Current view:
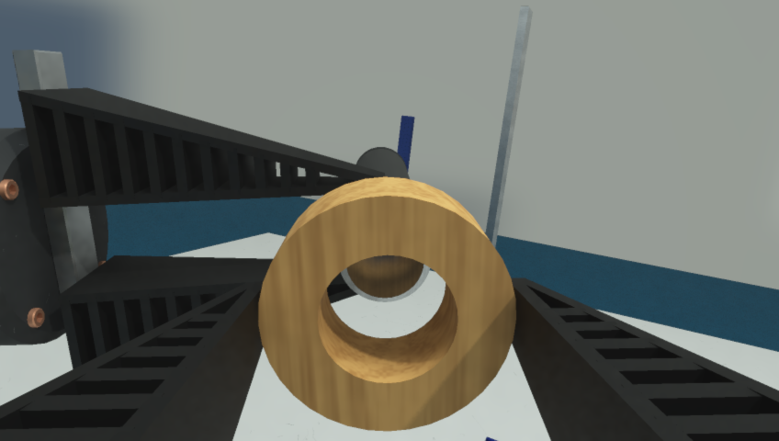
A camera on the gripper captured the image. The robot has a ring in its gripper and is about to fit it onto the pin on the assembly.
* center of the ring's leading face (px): (386, 284)
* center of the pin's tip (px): (385, 262)
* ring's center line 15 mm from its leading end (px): (387, 316)
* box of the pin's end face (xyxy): [346, 224, 423, 297]
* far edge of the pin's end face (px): (386, 297)
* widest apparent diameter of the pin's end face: 78 px
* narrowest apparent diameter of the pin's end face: 73 px
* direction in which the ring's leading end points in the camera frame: [-0.02, -0.27, 0.96]
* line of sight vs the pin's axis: 20°
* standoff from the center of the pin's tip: 13.8 mm
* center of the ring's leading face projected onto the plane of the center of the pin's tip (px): (385, 262)

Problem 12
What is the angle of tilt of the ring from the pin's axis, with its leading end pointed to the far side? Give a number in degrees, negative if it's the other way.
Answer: 0
